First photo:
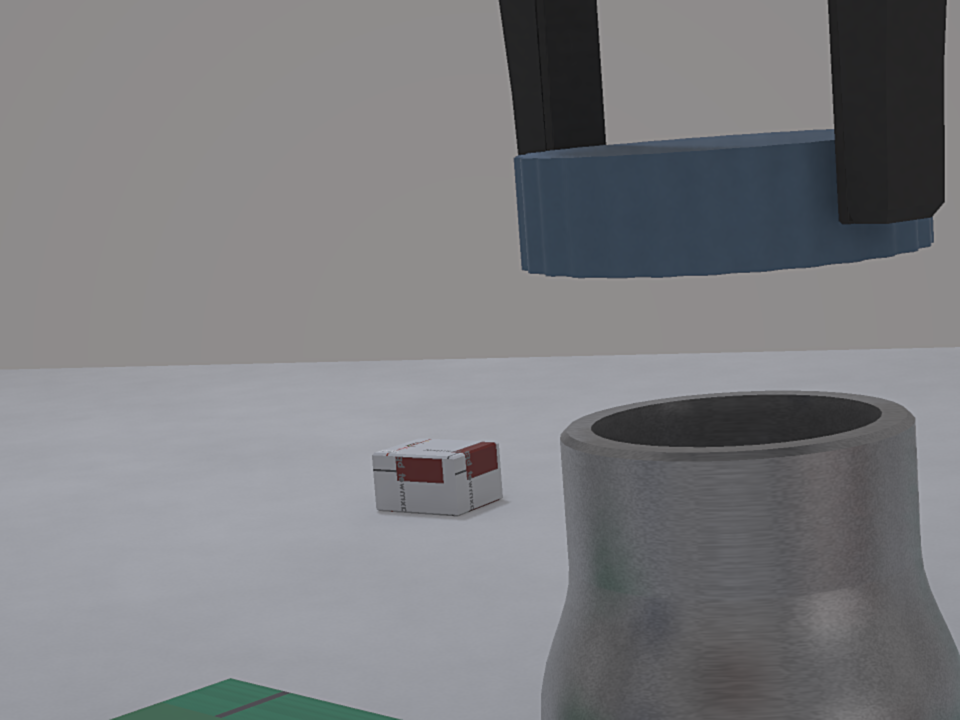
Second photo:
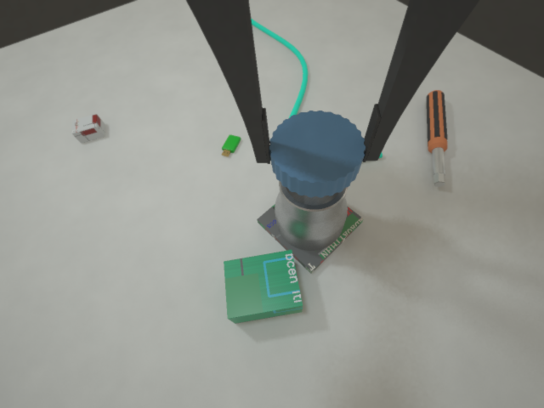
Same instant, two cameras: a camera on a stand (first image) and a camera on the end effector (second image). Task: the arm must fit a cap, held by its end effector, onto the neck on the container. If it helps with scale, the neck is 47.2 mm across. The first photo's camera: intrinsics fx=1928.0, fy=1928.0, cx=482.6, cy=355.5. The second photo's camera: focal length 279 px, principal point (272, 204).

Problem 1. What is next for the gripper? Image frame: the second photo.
It's lined up and straight, so slide it straight on.
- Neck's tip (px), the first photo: (734, 419)
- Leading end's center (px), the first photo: (724, 254)
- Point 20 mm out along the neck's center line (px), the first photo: (726, 270)
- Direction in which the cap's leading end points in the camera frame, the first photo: [0.07, 0.99, 0.13]
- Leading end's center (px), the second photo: (315, 160)
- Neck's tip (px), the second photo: (313, 180)
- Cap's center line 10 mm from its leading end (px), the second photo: (316, 149)
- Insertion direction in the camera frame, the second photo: [0.07, 0.50, 0.86]
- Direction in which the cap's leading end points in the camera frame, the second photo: [0.07, 0.50, 0.86]
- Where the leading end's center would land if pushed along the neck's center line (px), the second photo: (313, 180)
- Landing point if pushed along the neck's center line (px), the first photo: (734, 419)
